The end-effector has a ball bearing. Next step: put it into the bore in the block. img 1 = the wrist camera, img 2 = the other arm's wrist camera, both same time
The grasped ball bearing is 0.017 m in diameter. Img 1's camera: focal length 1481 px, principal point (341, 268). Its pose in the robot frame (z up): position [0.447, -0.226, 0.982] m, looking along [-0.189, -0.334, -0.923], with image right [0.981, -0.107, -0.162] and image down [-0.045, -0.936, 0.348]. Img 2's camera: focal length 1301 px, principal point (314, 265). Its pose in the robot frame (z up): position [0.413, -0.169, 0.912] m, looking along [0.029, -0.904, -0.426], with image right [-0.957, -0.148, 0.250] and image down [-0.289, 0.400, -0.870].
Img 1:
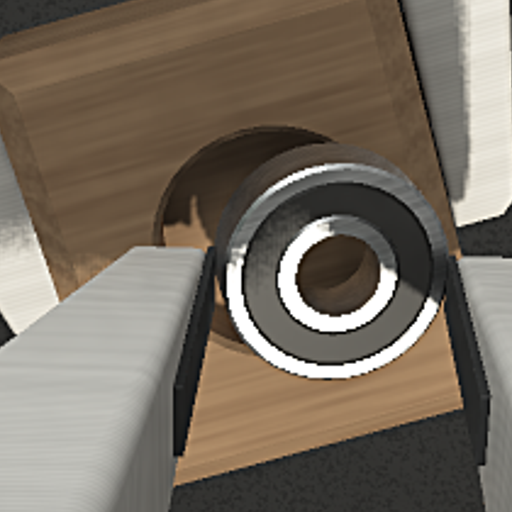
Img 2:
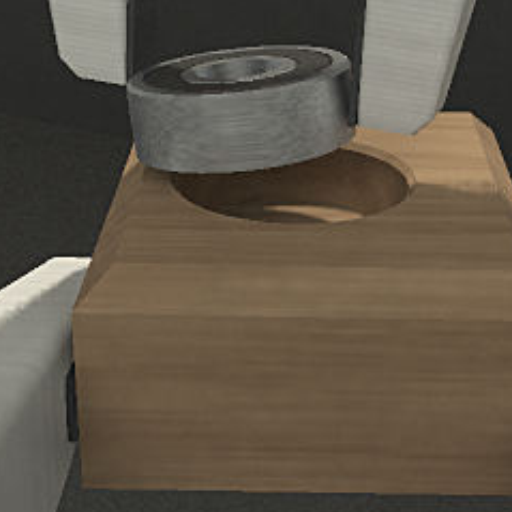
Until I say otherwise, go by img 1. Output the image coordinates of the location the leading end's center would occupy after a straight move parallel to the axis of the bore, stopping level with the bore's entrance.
(322, 239)

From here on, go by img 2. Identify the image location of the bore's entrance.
(293, 175)

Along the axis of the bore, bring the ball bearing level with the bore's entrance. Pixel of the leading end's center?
(246, 171)

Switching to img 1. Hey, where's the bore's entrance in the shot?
(274, 244)

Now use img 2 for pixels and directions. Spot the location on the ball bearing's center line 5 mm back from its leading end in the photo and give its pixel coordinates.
(238, 76)

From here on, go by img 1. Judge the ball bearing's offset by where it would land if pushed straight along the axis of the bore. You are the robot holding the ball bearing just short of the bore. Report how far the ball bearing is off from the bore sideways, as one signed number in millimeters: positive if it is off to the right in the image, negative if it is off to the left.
+3.7 mm

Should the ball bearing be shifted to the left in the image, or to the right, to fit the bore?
It should be shifted to the left.

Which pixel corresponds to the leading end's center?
(324, 249)

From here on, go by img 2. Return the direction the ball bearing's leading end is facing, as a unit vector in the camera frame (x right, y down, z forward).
[0.09, 0.93, 0.35]

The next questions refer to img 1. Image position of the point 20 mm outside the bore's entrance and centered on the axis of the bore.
(281, 336)

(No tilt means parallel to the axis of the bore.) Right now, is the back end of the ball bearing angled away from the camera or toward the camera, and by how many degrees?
Away from the camera, 4 degrees

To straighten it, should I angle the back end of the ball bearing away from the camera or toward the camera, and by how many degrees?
Toward the camera, 4 degrees

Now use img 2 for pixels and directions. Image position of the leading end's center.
(246, 140)
